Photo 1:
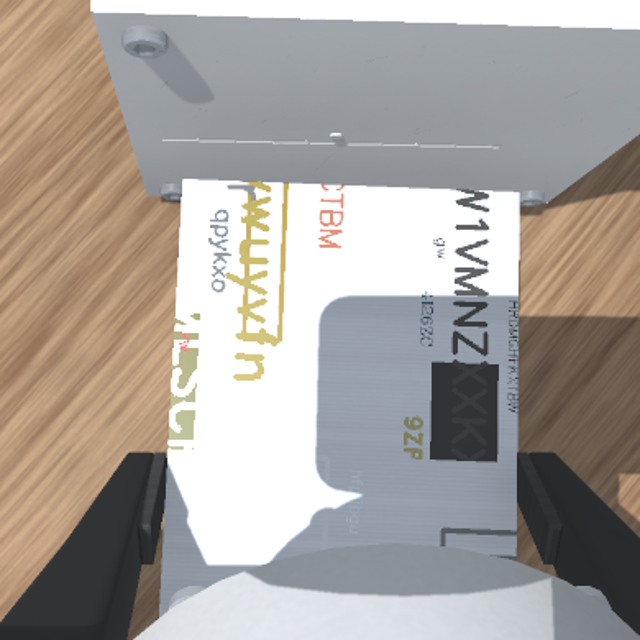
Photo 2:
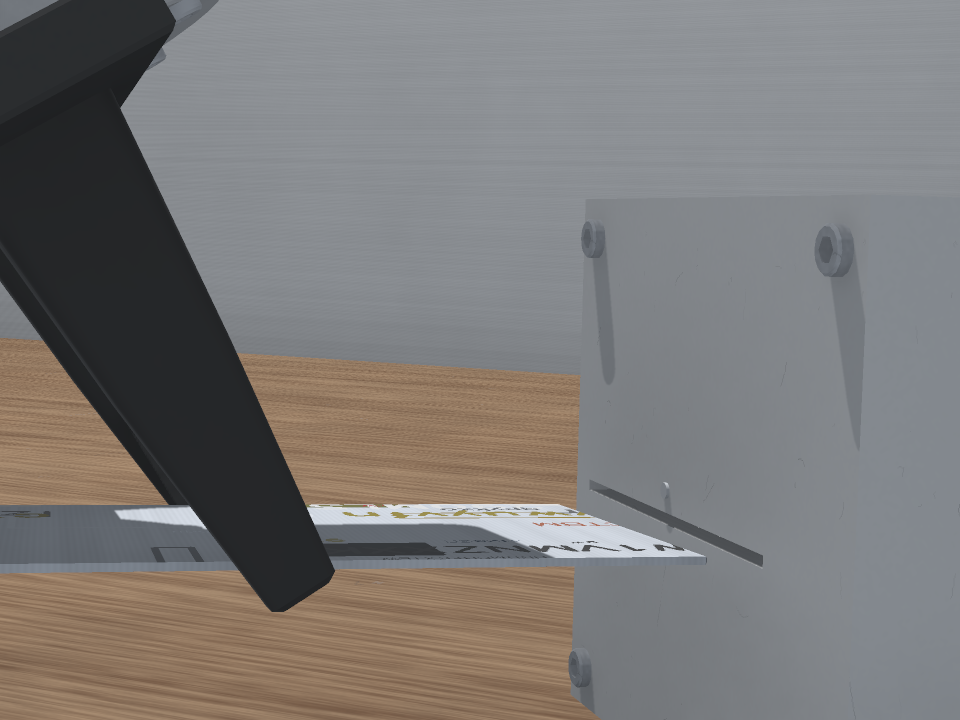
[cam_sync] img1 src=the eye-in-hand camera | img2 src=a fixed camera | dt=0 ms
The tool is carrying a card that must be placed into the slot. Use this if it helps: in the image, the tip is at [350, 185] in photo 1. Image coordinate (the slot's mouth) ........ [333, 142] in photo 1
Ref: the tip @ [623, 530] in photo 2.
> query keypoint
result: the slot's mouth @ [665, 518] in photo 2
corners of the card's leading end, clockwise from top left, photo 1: [191, 178], [510, 191], [509, 192], [191, 180]
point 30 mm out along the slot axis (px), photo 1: [334, 328]
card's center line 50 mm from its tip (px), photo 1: [340, 500]
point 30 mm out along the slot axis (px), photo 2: [435, 525]
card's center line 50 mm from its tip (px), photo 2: [213, 533]
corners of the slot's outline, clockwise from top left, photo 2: [591, 480], [759, 553], [759, 567], [591, 490]
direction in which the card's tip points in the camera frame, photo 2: [0.97, 0.02, 0.25]
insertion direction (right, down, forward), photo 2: [0.96, 0.00, 0.29]
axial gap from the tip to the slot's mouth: 6.7 mm
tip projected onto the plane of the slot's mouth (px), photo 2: [674, 528]
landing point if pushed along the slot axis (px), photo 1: [350, 145]

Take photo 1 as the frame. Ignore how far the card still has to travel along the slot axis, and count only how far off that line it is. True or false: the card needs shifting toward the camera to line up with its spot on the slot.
True

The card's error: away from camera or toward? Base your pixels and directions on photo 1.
Away from the camera.

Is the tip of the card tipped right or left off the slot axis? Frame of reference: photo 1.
right

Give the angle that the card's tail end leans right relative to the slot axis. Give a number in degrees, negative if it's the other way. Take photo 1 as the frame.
-2

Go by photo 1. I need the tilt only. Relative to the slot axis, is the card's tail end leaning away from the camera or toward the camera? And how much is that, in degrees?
toward, 1 degree

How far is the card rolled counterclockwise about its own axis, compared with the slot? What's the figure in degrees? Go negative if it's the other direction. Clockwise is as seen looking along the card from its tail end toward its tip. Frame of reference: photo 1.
4

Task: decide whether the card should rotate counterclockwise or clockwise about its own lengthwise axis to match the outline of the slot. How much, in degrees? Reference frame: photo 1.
clockwise, 4 degrees

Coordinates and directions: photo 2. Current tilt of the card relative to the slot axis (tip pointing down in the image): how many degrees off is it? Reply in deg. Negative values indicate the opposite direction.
1

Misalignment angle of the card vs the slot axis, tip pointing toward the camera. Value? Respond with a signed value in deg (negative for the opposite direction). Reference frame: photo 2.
2
